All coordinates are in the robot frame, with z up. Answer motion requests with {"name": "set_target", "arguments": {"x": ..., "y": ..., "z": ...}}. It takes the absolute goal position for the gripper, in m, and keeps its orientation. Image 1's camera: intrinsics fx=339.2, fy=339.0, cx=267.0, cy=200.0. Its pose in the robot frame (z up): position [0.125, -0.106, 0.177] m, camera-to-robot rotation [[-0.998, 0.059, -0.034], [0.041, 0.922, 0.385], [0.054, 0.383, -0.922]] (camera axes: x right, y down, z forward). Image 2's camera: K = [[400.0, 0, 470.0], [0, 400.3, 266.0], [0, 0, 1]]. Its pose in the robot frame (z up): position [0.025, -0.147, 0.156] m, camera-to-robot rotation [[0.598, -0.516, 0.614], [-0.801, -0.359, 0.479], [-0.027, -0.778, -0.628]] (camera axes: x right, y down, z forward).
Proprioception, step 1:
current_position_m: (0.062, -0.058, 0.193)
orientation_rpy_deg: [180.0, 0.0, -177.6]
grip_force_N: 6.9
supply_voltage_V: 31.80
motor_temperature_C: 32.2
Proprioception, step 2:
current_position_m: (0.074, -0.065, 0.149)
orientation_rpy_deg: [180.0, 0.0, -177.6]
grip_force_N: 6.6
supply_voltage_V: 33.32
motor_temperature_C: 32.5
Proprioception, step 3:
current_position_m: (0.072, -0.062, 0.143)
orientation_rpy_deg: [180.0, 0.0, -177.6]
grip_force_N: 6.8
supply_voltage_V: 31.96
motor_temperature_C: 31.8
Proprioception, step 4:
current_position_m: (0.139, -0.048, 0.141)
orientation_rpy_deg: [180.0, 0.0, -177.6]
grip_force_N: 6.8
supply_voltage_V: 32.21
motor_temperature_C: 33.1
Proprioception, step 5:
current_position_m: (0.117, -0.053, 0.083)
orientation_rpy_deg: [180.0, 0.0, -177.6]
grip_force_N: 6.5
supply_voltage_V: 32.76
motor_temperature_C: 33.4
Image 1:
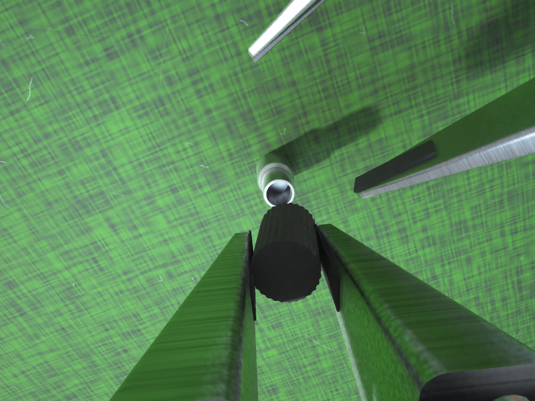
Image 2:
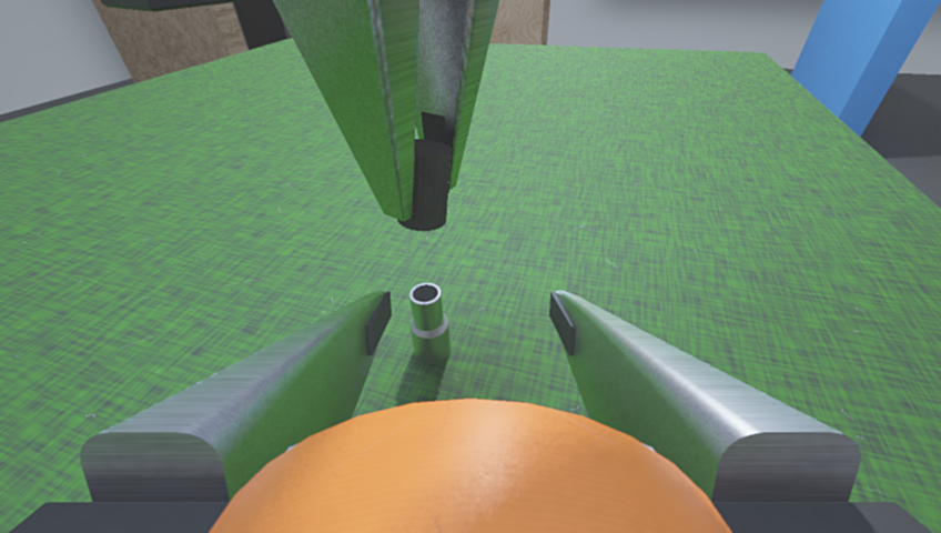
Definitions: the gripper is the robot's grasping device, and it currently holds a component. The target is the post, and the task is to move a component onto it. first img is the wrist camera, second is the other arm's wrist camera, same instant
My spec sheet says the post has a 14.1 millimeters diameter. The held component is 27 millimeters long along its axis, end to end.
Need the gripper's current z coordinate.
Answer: 0.083

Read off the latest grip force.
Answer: 6.5 N

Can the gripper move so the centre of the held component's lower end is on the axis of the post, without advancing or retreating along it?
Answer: {"name": "set_target", "arguments": {"x": 0.117, "y": -0.050, "z": 0.083}}

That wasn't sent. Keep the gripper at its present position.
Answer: {"name": "set_target", "arguments": {"x": 0.117, "y": -0.053, "z": 0.083}}

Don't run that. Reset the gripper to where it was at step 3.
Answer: {"name": "set_target", "arguments": {"x": 0.072, "y": -0.062, "z": 0.143}}
